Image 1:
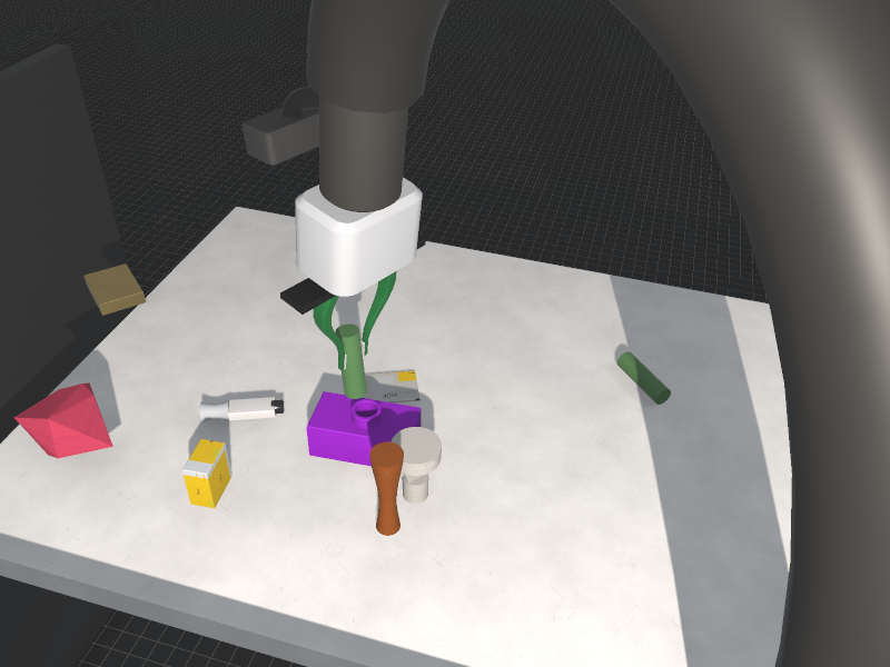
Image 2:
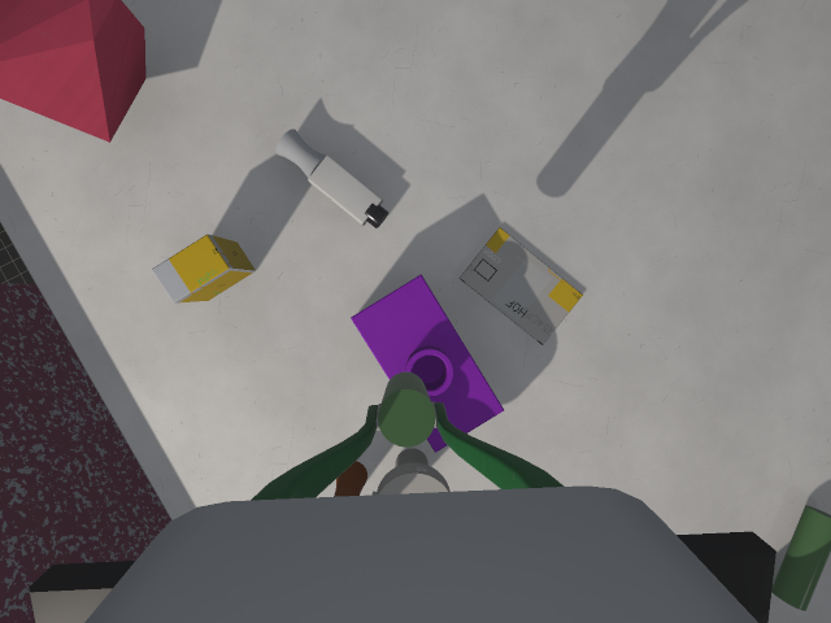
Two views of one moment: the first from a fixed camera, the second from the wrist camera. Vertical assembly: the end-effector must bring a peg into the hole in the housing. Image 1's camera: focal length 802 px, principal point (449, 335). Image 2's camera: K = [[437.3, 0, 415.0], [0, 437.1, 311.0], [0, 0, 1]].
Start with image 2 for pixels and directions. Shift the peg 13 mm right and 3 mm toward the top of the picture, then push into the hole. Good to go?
Not yet. Tilt the peg's rear end 6° toward the bottom of the picture, pivoting on its tip. Then make that move, and guide it straight in.
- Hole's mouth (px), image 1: (366, 408)
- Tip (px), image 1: (355, 391)
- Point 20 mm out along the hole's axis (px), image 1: (365, 391)
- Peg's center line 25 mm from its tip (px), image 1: (352, 367)
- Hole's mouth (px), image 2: (429, 372)
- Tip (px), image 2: (405, 392)
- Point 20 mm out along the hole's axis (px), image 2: (432, 380)
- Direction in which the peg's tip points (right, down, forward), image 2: [-0.03, 0.05, 1.00]
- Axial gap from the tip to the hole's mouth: 31 mm
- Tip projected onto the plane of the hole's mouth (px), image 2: (405, 378)
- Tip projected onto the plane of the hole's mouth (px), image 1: (357, 418)
